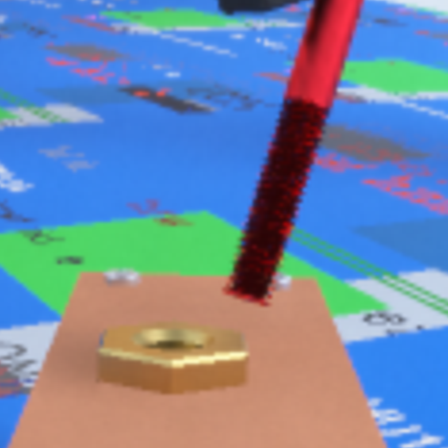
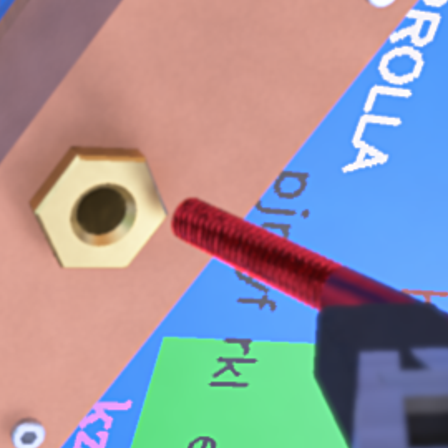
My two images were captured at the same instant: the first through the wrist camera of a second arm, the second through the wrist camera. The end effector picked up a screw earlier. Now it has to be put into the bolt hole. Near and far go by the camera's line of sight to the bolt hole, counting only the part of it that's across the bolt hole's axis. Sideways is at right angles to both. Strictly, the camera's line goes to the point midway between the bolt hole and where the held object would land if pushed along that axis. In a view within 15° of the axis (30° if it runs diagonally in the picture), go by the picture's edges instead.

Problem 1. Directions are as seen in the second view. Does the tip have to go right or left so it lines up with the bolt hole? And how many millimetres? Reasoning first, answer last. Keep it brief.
Tip at (186, 217), bolt hole at (103, 215)
Gap along the axis ≈ 2.7 mm
Pushed straight in, it lands at (177, 206)
Its miss has a component of 62.9 px right
Scale that way ≈ 9.03 px/mm
Offset = 62.9 / 9.03 = 7.0 mm
So: 7.0 mm left
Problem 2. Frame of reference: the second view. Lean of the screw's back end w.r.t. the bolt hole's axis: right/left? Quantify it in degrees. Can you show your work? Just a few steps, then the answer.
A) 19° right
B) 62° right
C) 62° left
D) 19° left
Tip at (186, 217)
20 mm back along its center line: (339, 291)
If it were straight, that would be at (272, 316)
The difference has a component of 70.7 px right
At about 11.1 px/mm, that's 70.7 / 11.1 = 6.4 mm
Its back end leans asin(6.4 / 20) = 19° that way, so its tip points left
So: A
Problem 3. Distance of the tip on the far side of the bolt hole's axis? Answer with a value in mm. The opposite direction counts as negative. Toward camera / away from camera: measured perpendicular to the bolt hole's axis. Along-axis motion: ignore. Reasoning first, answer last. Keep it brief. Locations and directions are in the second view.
The second view: tip at (186, 217), bolt hole at (103, 215)
The first view: tip at (245, 299), bolt hole at (173, 339)
Let g be the gap along the axis, d the offset away from the second view's camera, and s the offset to the right in the second view
s ≈ 7.0 mm
In the second view it looks 5.2 mm out along the axis: 0.52 g + 0.85 d - 0.06 s = 5.2
In the first view it looks 3.9 mm out along the axis: 0.97 g - 0.07 d + 0.24 s = 3.9
Solving: g = 2.6 mm, d = 5.0 mm
So: 5.0
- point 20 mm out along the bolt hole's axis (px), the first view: (178, 122)
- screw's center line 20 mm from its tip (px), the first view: (307, 102)
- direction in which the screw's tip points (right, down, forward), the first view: [-0.31, 0.95, -0.04]
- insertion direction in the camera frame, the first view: [-0.02, 0.98, 0.21]
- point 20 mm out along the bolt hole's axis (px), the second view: (170, 312)
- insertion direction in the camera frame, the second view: [-0.25, -0.34, 0.91]
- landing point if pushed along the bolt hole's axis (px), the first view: (244, 327)
